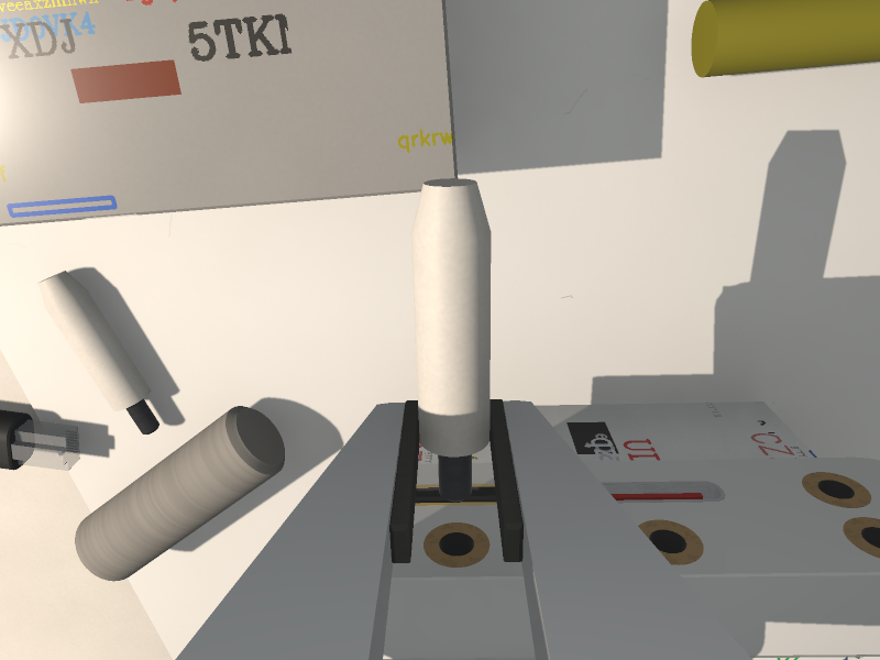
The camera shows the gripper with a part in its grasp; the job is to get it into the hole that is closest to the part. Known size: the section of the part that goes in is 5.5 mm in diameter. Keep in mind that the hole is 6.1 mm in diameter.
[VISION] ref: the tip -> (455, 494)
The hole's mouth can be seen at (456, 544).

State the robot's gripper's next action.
It's lined up and straight, so guide it straight in.
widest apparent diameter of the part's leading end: 23 px
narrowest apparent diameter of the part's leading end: 14 px
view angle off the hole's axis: 50°
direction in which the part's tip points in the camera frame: [0.02, 0.93, 0.37]
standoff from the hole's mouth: 10.3 mm
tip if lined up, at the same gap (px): (455, 494)
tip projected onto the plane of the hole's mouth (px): (456, 544)
